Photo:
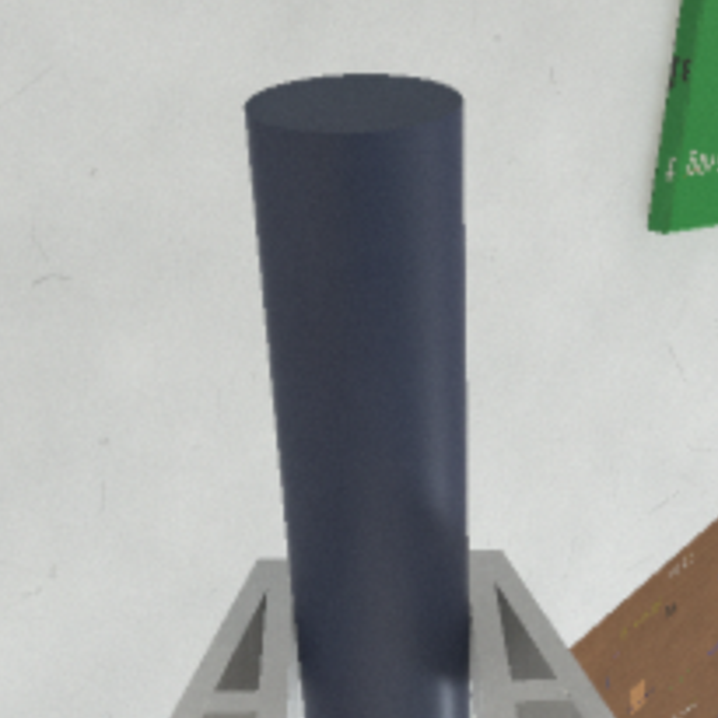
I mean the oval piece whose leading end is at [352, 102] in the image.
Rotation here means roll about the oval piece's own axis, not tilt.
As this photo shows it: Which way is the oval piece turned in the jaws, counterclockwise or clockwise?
clockwise
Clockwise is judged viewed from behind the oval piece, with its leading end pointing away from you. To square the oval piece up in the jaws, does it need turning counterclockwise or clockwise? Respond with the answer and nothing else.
clockwise
